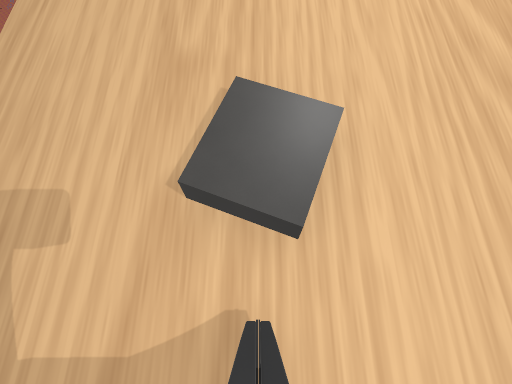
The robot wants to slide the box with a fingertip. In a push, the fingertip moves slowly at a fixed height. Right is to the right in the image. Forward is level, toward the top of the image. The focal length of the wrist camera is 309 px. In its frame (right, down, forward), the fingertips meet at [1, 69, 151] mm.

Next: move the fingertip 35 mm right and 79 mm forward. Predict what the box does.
It slides, and turns counterclockwise by about 25° (seen from above).

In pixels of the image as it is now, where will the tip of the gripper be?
[316, 187]
